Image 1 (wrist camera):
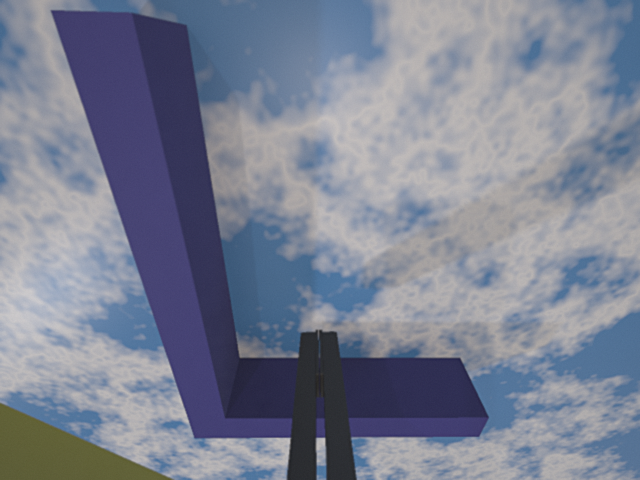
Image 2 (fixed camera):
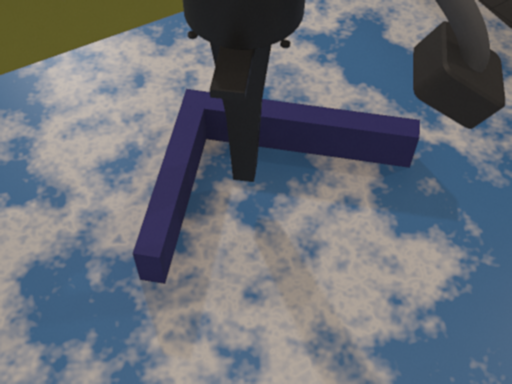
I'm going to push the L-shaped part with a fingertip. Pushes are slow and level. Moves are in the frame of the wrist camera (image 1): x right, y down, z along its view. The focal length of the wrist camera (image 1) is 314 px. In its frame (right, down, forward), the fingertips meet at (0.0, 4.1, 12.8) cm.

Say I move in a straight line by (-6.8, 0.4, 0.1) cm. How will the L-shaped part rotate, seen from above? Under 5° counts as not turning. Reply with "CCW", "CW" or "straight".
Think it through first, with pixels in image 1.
The push goes from (319, 340) to (154, 349).
In image 1, it goes mostly left.
The center of mass is at (271, 336). Projected to the push's height, it's at (270, 344).
The push's line passes through the center of mass.
Pushing left, through the center of mass, slides it with almost no turn.
Answer: straight

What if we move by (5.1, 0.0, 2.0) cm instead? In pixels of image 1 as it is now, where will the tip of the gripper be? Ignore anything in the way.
(426, 327)

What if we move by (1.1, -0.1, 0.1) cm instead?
(345, 337)
